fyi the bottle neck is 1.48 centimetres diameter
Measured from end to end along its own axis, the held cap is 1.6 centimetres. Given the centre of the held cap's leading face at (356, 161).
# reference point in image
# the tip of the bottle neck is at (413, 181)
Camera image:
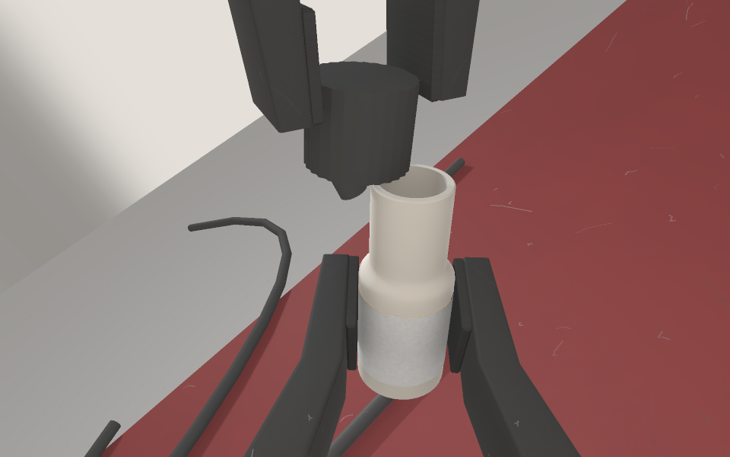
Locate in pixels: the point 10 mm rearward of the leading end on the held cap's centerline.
(360, 108)
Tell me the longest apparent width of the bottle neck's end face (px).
85
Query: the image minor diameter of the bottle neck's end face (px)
39
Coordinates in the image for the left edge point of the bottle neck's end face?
(370, 179)
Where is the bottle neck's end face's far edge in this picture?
(411, 163)
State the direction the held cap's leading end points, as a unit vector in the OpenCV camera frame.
[-0.07, 0.85, 0.52]
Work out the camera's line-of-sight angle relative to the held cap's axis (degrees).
66
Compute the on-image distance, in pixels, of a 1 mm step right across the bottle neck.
5.8
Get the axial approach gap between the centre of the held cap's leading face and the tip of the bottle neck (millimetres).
0.9
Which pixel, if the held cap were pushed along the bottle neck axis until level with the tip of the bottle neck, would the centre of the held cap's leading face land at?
(356, 166)
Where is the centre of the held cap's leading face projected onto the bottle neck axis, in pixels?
(413, 176)
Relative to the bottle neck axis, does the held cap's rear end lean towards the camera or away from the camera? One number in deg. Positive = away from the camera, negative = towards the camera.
1
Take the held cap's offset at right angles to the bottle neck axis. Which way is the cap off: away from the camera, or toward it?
away
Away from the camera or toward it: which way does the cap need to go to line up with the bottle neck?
toward
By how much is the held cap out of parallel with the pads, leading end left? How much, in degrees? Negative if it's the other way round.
6
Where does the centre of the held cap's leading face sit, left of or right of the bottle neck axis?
left
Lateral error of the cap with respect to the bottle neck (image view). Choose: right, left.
Left
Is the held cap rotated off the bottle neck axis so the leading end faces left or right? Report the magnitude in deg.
3 deg left
